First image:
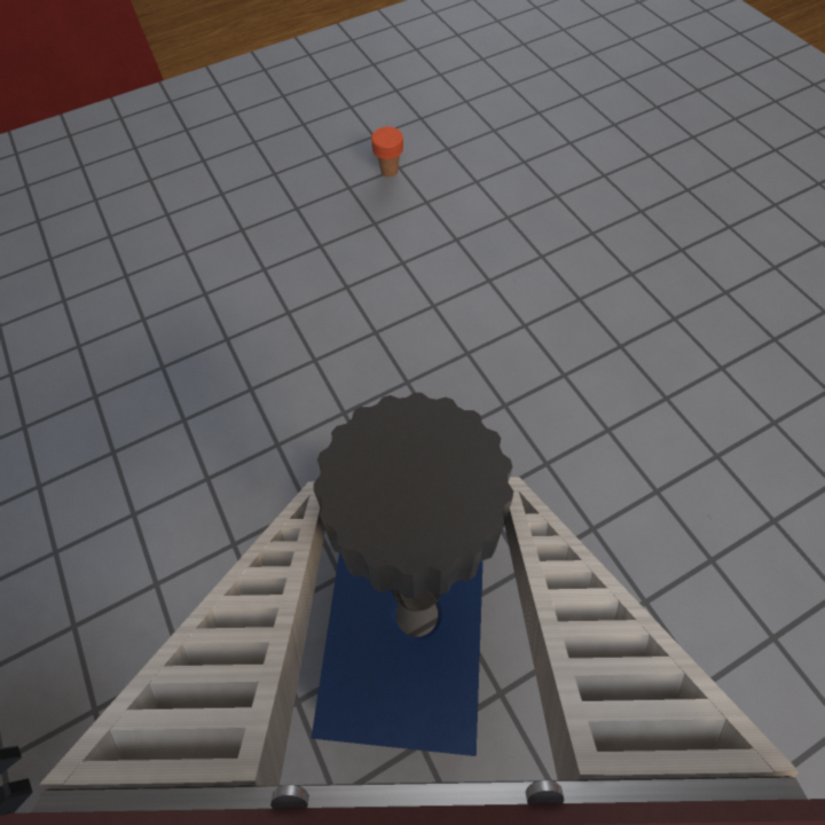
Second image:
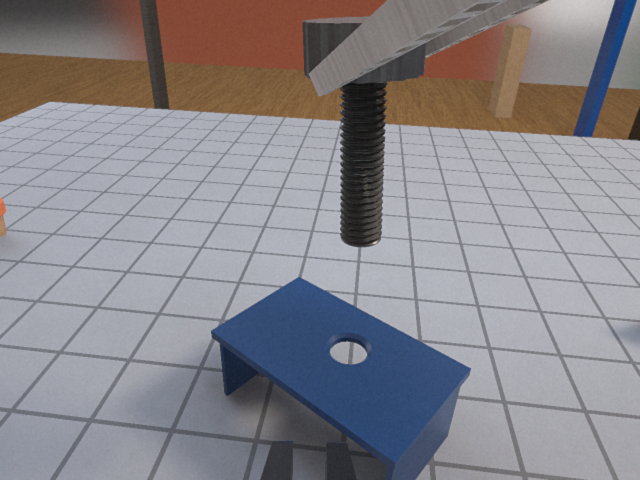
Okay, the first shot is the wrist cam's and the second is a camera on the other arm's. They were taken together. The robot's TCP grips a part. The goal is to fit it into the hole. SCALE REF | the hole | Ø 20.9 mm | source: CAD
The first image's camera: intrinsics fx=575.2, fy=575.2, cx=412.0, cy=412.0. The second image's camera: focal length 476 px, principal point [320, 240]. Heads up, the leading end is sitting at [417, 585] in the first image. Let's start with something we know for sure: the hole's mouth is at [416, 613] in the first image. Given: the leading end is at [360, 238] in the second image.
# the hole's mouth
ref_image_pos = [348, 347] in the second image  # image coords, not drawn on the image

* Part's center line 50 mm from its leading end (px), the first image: [415, 539]
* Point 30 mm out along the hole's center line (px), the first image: [415, 602]
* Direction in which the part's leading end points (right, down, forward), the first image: [0.02, 0.53, 0.85]
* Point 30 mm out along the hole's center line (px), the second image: [352, 304]
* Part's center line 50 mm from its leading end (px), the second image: [362, 134]
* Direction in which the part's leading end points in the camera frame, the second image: [0.02, 0.89, 0.46]
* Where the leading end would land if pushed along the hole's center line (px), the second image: [351, 346]
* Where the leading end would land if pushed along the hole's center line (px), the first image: [420, 614]

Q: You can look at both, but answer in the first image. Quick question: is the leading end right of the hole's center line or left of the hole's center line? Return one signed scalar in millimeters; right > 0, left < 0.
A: 1.8

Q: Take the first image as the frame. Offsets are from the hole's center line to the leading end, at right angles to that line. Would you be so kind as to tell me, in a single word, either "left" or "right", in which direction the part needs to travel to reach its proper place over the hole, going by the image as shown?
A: left

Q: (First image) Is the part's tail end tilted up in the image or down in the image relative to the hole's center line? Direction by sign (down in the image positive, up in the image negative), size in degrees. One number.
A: -4
